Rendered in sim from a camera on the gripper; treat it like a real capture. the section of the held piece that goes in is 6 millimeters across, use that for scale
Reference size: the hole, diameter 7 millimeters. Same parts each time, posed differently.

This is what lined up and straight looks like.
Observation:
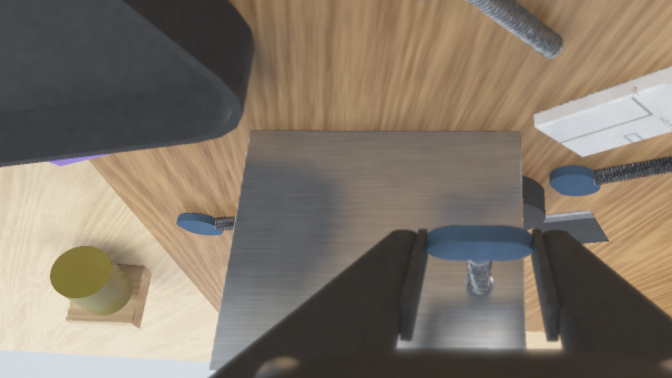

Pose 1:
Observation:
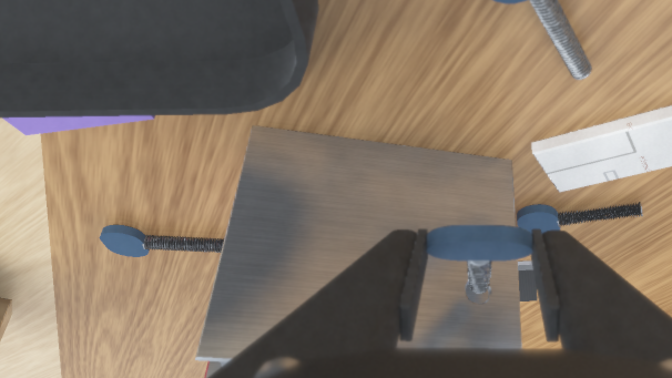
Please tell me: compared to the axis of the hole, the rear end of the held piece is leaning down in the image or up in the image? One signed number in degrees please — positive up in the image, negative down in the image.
-10
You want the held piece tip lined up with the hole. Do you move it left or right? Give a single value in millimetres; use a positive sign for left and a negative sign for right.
-2.1
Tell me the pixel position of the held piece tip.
(479, 282)
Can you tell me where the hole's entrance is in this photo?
(478, 291)
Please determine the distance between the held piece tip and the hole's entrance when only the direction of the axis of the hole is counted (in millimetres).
9.7 mm

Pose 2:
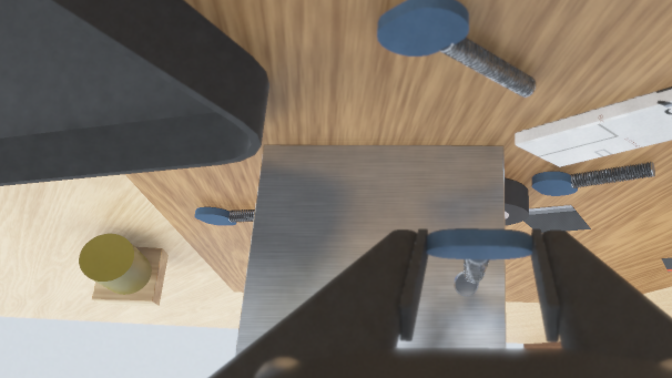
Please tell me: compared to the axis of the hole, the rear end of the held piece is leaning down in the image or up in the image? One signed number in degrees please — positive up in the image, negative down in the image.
-1
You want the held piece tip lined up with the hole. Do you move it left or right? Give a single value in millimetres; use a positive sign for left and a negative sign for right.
2.7
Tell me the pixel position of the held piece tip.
(473, 272)
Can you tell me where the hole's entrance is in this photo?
(466, 283)
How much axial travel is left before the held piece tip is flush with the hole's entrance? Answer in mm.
Unclear from nearly end-on: probably 26 to 47 mm. A look from the side would settle it.

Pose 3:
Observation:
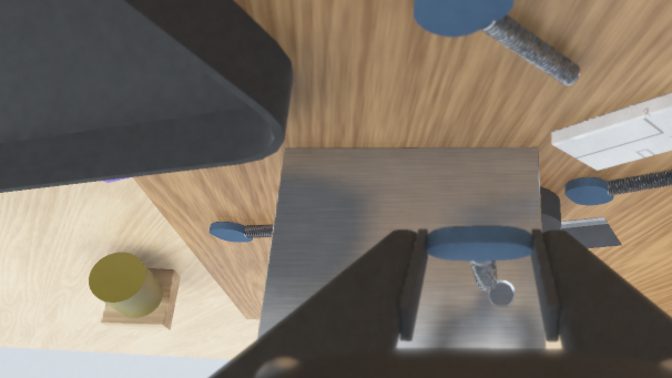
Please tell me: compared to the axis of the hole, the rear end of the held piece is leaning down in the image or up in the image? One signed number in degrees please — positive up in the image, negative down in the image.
-1
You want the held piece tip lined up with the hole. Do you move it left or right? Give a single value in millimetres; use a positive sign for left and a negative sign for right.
-4.2
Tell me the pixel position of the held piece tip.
(486, 280)
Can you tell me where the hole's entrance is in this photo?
(501, 293)
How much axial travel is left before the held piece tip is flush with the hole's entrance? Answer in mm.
Unclear from nearly end-on: probably 13 to 32 mm. A look from the side would settle it.

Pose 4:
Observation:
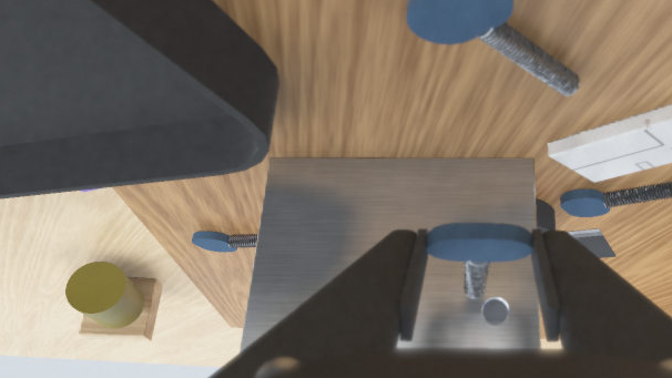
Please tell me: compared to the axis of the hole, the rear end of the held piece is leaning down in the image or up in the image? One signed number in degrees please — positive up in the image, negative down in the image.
2
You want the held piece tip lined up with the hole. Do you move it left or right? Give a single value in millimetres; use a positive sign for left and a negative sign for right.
-5.9
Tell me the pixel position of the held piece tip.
(474, 288)
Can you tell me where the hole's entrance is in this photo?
(495, 311)
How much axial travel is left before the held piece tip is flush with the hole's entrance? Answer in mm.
Unclear from nearly end-on: probably 8 to 26 mm. A look from the side would settle it.

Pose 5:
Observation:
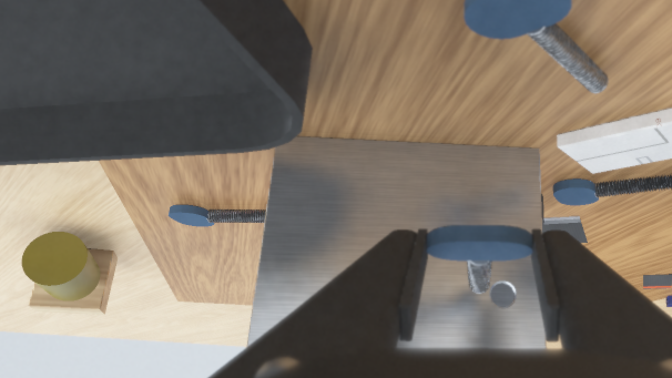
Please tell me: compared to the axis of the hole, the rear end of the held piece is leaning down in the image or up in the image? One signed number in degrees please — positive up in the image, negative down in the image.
2
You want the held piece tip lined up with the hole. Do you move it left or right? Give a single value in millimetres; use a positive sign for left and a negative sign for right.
-8.5
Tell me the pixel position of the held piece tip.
(479, 282)
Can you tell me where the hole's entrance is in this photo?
(502, 294)
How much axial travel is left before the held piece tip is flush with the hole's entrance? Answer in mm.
Unclear from nearly end-on: probably 11 to 31 mm. A look from the side would settle it.

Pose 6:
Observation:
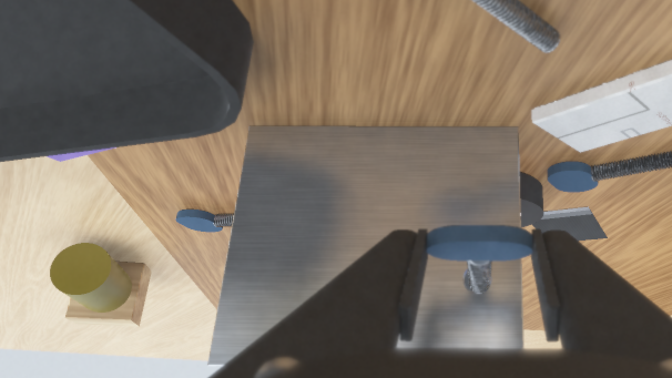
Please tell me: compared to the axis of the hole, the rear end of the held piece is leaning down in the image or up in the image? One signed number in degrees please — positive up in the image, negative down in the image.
0
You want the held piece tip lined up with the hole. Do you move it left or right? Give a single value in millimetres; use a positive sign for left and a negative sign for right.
0.6
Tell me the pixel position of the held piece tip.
(479, 282)
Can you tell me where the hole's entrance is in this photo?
(477, 279)
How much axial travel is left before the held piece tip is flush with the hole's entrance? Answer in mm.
Unclear from nearly end-on: probably 0 to 18 mm. A look from the side would settle it.

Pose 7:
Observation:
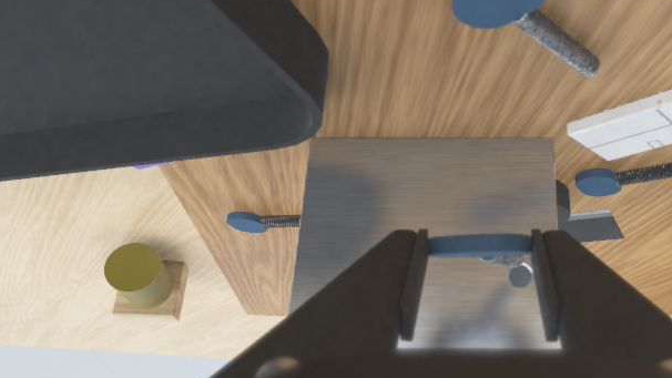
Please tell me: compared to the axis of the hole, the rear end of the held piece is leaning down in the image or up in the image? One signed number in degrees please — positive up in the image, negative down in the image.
-11
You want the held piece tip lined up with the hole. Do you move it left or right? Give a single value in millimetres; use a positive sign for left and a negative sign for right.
-3.2
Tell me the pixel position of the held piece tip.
(514, 256)
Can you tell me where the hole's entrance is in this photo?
(520, 275)
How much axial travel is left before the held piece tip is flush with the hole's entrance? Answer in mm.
Unclear from nearly end-on: probably 22 to 42 mm. A look from the side would settle it.
